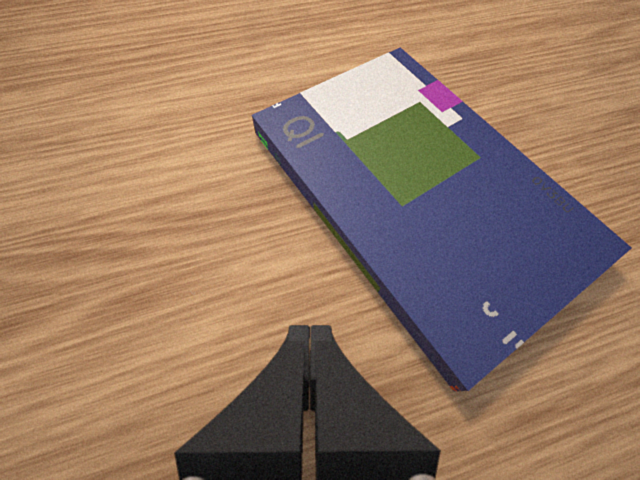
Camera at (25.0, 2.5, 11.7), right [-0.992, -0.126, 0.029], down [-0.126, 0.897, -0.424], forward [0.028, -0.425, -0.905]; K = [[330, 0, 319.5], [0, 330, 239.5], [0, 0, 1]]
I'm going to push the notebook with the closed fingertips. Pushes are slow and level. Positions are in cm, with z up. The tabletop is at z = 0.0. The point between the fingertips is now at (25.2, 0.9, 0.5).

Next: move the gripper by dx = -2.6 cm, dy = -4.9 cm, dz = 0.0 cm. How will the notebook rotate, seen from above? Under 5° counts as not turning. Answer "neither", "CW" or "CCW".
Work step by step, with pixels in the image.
The push goes from (310, 339) to (393, 218).
In the image, it goes mostly up.
The center of mass is at (421, 184).
The push's line passes through the center of mass.
Pushing up, through the center of mass, slides it with almost no turn.
Answer: neither
